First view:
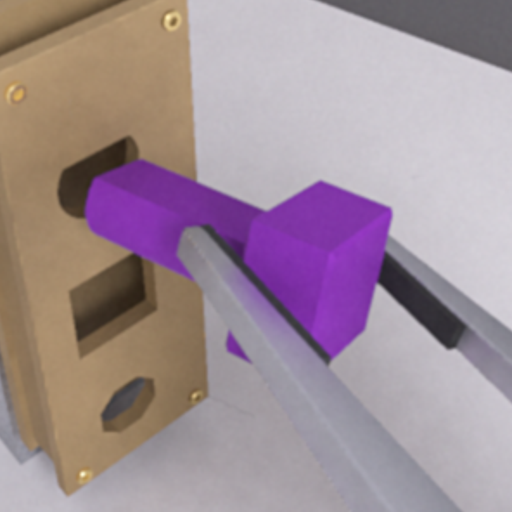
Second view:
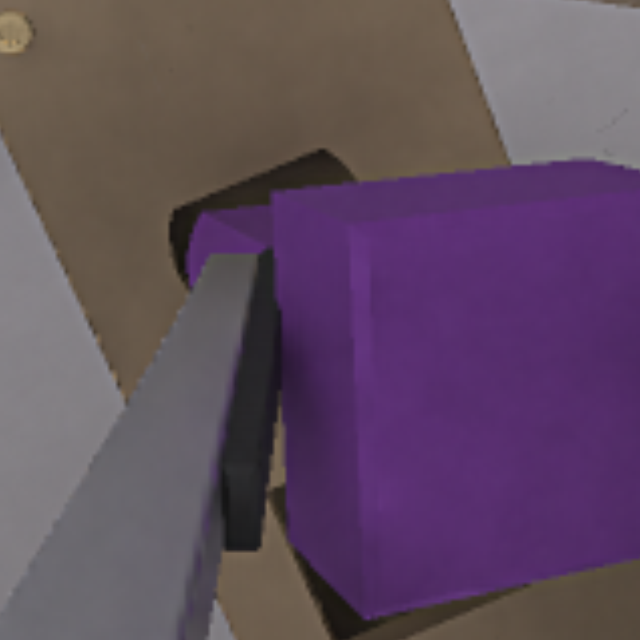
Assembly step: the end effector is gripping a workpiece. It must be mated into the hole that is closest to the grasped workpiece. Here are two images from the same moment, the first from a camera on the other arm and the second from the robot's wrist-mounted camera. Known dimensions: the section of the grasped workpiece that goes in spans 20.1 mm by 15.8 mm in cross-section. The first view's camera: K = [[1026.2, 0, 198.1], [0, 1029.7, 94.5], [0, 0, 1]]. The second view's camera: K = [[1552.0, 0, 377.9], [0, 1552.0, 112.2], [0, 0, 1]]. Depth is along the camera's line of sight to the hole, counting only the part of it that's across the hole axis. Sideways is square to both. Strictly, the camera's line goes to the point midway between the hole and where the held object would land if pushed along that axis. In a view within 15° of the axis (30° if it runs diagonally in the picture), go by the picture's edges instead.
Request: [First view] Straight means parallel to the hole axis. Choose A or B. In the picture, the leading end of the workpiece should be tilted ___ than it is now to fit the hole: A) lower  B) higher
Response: B
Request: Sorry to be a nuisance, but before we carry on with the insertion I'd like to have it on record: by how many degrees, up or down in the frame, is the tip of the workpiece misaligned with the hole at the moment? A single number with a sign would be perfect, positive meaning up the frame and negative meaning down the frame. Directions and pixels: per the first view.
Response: -13.9°
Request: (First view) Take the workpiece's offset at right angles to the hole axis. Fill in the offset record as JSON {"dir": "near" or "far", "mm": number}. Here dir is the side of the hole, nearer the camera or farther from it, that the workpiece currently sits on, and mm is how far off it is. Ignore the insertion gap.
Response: {"dir": "far", "mm": 0.9}
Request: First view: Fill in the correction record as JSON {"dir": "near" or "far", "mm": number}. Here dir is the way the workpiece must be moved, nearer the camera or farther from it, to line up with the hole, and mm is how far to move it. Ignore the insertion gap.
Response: {"dir": "near", "mm": 0.9}
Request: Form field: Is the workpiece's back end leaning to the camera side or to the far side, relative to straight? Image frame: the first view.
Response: The back end leans 8.4° to the far side.
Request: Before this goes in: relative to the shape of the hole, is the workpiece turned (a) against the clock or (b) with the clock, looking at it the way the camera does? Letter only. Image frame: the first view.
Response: b
